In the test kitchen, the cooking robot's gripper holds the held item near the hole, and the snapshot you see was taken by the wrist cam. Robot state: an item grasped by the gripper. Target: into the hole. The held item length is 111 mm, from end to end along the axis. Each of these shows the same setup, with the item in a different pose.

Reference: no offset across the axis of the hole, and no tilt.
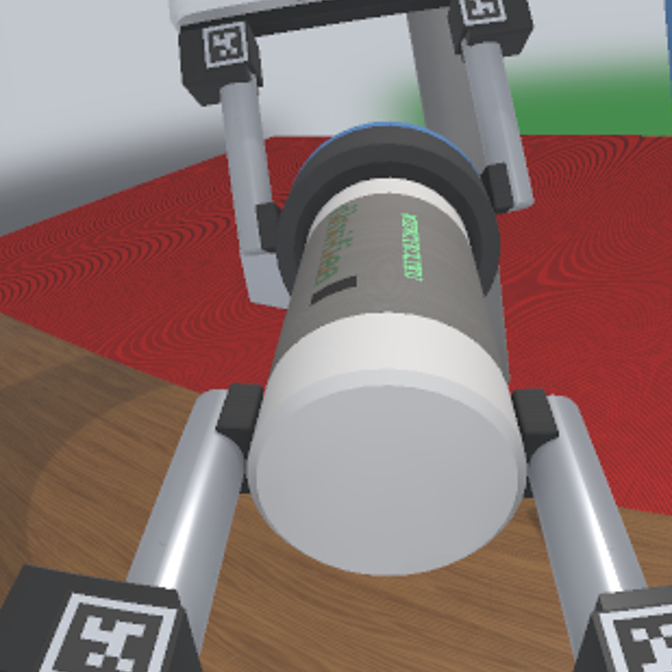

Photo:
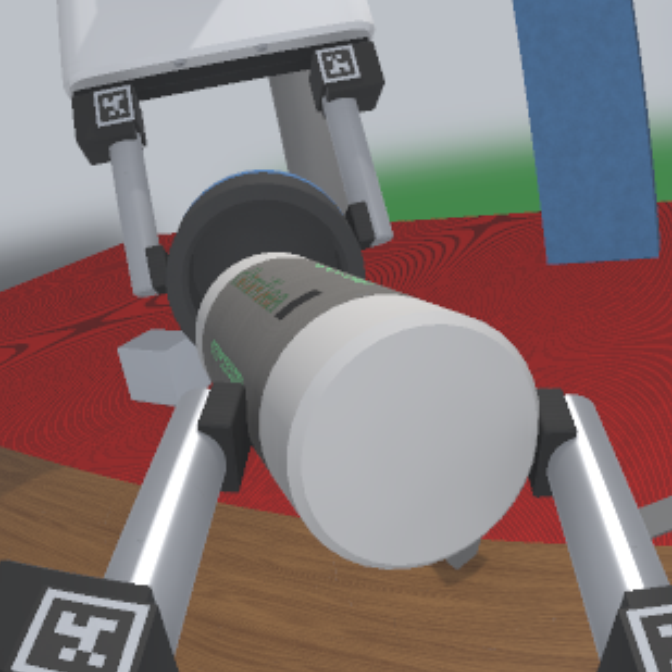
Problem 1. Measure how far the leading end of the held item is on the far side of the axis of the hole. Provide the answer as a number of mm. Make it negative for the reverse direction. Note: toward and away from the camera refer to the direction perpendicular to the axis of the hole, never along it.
7.0

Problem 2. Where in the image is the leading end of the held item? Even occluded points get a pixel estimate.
(274, 331)

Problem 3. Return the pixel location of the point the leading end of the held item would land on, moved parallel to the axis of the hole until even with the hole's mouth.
(271, 300)

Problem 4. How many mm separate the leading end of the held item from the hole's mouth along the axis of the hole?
Can't tell exactly from this far: probably 16 to 43 mm. A closer look would settle it.
